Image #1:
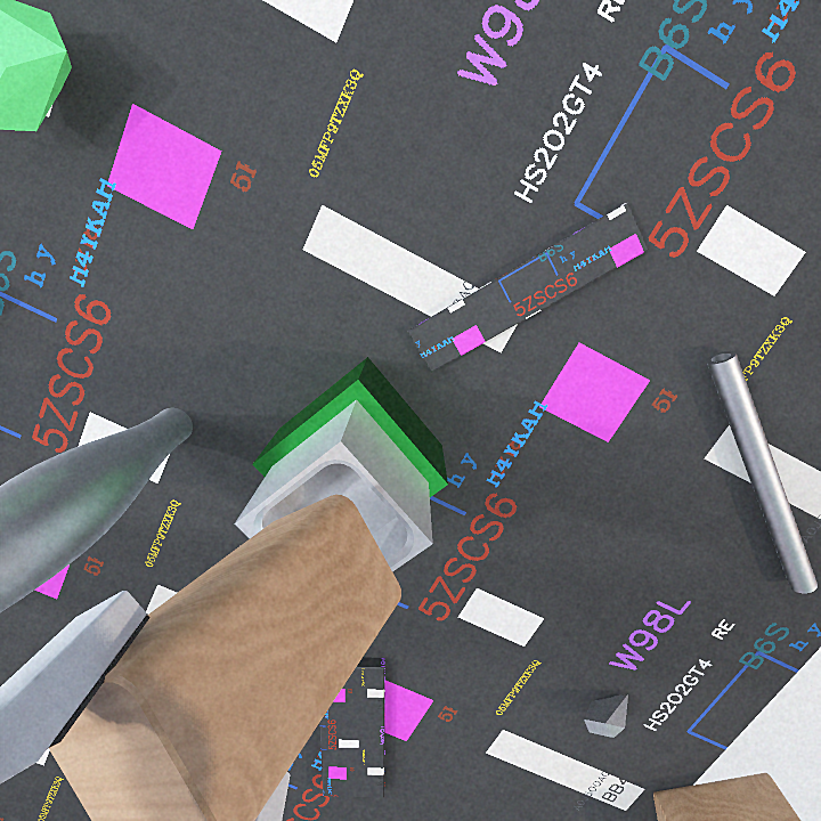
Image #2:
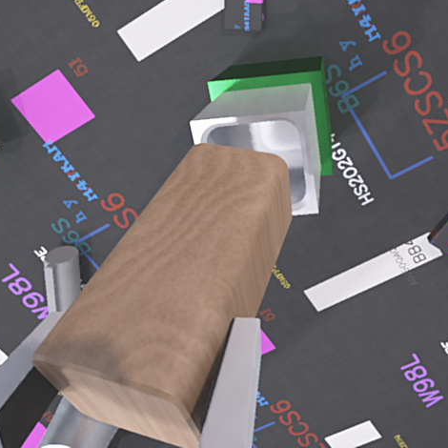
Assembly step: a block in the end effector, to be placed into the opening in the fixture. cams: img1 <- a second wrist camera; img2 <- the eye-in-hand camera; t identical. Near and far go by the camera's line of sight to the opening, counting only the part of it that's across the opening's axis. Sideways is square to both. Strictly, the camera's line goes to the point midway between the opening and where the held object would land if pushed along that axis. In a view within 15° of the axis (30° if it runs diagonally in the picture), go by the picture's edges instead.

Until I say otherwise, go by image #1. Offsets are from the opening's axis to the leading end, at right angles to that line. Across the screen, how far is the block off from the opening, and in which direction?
1.5 mm to the right

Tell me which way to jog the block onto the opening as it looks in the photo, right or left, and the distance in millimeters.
Left, 1.5 millimeters

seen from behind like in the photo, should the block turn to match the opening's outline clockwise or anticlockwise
anticlockwise

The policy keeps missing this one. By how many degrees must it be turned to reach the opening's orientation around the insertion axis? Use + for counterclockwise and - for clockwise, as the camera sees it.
8°

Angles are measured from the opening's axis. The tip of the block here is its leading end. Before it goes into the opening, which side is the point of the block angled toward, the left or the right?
It's angled toward the right.

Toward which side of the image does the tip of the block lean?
Right

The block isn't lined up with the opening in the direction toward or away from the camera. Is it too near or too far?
Too near

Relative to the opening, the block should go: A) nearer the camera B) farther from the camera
B
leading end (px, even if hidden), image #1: [332, 561]
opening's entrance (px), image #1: [333, 533]
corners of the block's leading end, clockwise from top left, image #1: [264, 527], [347, 491], [406, 598], [318, 623]
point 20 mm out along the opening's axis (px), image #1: [322, 574]
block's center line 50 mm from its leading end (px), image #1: [187, 709]
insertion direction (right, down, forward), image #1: [0.02, -0.29, 0.96]
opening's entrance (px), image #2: [256, 168]
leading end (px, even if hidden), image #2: [244, 183]
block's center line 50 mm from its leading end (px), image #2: [159, 339]
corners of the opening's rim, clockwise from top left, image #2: [201, 129], [296, 120], [308, 205], [219, 213]
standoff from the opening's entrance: 17.3 mm
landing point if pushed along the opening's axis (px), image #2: [254, 161]
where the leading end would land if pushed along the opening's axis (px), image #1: [341, 527]

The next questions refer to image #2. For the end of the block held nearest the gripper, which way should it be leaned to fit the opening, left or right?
right
